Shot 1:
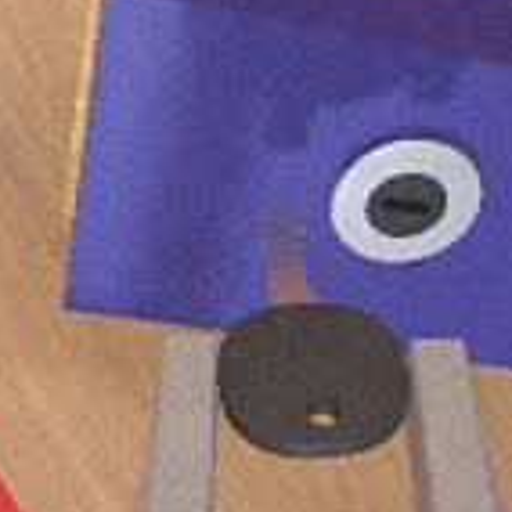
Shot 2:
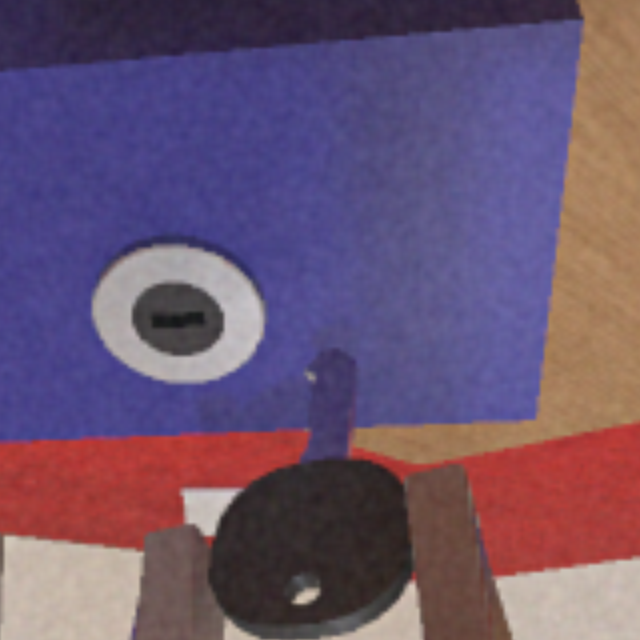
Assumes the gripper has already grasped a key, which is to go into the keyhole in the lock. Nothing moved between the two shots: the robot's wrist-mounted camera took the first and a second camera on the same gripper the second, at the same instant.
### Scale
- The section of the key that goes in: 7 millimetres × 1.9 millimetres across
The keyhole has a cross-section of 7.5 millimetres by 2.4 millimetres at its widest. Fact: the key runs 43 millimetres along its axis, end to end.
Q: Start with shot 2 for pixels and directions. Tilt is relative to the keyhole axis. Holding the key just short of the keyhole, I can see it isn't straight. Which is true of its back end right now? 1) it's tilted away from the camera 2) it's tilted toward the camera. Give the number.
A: 1
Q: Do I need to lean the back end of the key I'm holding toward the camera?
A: Yes.
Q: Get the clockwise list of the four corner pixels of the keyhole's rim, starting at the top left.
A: (149, 314), (203, 311), (206, 325), (152, 328)
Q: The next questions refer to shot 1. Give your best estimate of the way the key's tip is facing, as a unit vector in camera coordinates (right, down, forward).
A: [-0.11, -0.73, 0.68]
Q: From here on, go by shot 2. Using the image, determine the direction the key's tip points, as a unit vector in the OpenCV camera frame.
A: [0.13, -0.78, 0.62]
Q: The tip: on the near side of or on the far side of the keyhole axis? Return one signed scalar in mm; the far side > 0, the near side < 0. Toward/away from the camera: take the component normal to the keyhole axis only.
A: -3
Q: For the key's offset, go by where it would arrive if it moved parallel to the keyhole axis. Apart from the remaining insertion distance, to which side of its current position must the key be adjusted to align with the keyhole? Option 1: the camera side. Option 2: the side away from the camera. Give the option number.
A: 2
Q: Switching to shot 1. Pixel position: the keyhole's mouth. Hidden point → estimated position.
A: (406, 206)
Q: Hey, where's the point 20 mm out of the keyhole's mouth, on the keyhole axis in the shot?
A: (427, 294)
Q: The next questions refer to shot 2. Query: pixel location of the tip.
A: (332, 354)
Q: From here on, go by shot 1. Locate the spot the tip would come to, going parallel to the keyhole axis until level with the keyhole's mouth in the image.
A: (275, 182)
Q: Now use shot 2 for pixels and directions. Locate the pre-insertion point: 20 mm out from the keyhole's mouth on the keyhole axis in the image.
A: (161, 421)
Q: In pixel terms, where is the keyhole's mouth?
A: (178, 320)
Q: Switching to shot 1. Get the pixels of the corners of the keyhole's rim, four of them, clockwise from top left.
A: (386, 196), (431, 203), (426, 215), (381, 208)
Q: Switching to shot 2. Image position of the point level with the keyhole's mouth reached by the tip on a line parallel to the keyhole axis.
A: (333, 314)
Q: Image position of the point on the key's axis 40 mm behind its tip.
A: (305, 607)
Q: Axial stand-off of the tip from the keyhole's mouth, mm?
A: 8 mm
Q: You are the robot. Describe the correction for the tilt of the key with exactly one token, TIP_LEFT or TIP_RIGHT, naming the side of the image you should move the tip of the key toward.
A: TIP_LEFT
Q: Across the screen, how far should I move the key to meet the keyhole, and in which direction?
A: 21 mm to the left
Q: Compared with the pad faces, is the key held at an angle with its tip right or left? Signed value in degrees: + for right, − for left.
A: 7
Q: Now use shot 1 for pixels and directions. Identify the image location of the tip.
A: (279, 216)
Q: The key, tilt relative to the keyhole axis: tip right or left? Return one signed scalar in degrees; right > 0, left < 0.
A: -4
